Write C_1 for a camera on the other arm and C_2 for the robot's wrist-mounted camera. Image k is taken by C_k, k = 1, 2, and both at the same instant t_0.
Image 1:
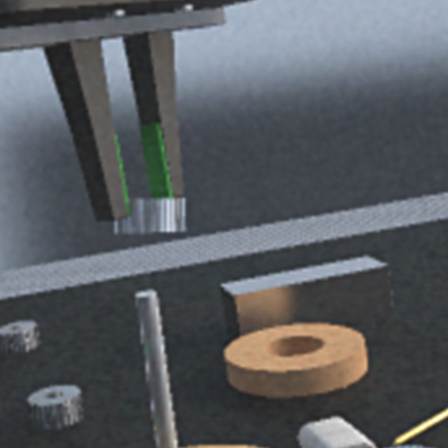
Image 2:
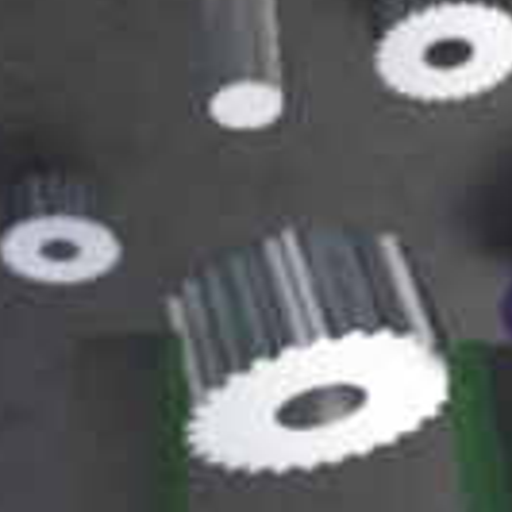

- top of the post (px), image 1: (146, 293)
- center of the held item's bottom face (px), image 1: (150, 231)
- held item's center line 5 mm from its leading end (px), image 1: (149, 214)
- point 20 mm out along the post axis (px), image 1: (136, 225)
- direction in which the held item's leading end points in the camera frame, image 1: [0.02, 0.99, -0.14]
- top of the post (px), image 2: (246, 106)
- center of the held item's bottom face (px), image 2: (288, 301)
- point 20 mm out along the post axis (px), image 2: (261, 308)
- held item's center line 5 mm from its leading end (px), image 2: (305, 356)
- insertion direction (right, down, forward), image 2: [0.03, -0.77, 0.63]
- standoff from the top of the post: 17.7 mm
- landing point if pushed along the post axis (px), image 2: (272, 125)
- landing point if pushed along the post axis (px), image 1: (158, 291)

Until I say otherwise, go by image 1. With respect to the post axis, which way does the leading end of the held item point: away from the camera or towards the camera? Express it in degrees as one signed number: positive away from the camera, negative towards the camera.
-9.1

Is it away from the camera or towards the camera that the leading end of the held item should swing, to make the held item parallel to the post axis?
away

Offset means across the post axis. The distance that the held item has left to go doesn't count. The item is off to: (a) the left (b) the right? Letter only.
b

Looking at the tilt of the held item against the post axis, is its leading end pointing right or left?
left

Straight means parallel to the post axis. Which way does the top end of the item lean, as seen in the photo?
Right
